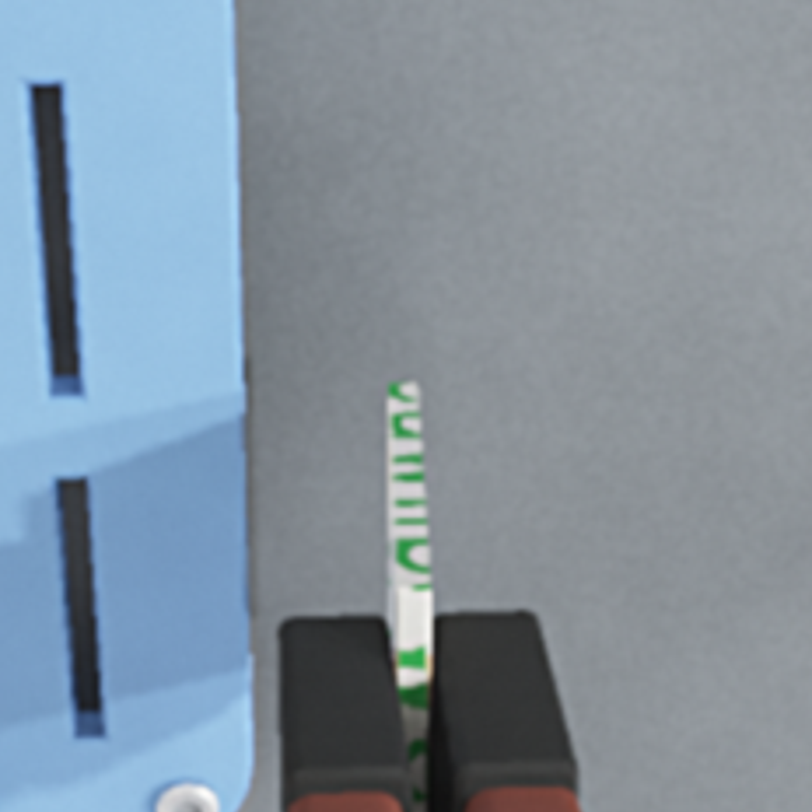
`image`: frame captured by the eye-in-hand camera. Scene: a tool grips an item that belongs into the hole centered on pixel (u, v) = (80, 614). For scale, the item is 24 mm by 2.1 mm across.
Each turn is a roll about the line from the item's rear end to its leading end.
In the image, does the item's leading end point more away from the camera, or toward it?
away

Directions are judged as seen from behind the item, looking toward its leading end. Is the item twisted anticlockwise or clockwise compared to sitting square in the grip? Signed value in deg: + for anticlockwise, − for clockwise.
0

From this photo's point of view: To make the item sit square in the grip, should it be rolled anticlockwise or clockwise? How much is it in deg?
0 degrees

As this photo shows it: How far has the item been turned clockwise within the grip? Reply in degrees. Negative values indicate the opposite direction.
0
